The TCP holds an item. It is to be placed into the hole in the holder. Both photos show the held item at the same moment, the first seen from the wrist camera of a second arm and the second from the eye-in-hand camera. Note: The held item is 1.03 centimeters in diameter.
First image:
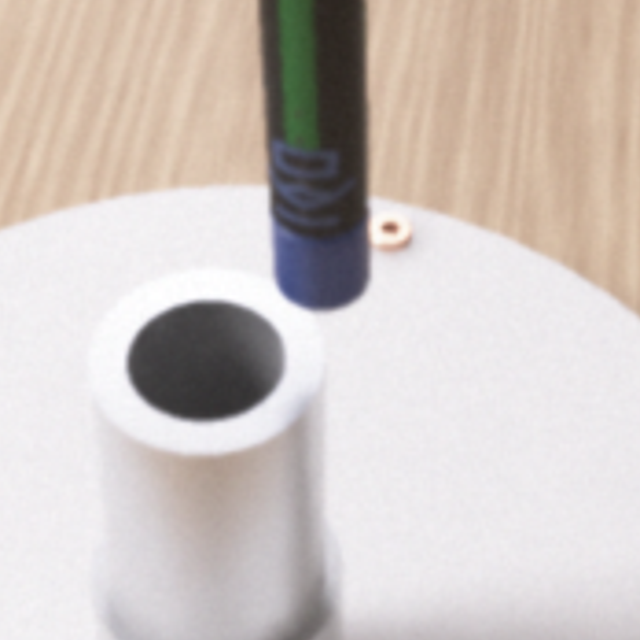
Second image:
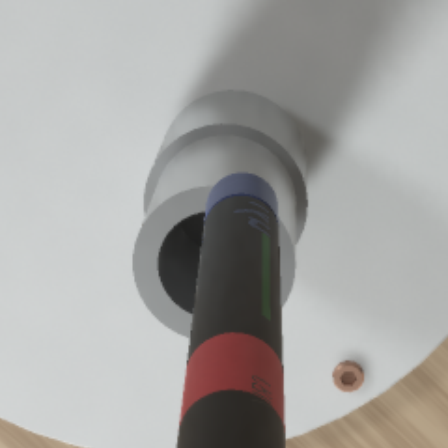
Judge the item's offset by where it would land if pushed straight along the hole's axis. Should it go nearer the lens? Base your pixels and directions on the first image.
Yes
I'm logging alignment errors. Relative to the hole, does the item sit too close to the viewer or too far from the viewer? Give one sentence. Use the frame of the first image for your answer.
It sits too far from the viewer.
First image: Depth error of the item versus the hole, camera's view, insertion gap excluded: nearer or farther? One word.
farther
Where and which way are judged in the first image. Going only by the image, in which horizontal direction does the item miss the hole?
Rightward
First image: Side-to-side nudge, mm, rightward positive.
-12.4 mm
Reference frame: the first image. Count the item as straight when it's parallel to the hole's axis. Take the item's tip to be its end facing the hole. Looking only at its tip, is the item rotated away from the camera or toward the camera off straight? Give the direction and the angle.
Away from the camera, 3°
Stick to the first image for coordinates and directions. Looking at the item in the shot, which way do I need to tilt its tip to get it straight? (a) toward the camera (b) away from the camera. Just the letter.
a
